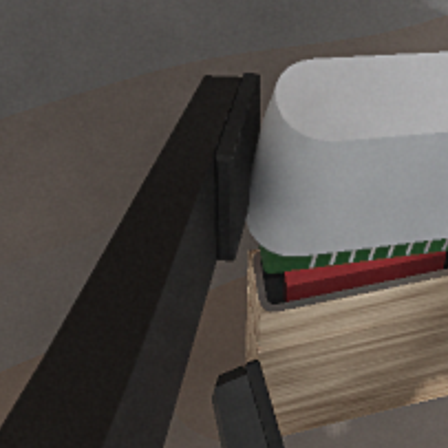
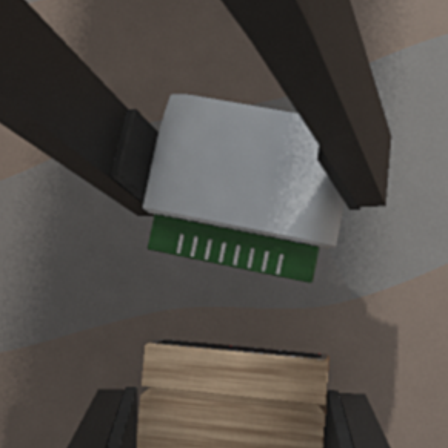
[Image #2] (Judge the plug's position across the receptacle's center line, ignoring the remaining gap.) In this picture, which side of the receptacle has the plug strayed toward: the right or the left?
It has strayed toward the left.
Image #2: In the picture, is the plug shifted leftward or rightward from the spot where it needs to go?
It's shifted leftward.
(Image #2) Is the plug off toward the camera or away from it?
toward
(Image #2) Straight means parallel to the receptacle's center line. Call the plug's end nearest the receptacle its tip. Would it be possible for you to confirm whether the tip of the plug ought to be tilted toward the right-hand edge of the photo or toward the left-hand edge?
It ought to be tilted toward the right-hand edge.
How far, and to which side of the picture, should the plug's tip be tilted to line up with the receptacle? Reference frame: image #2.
7.0° to the right
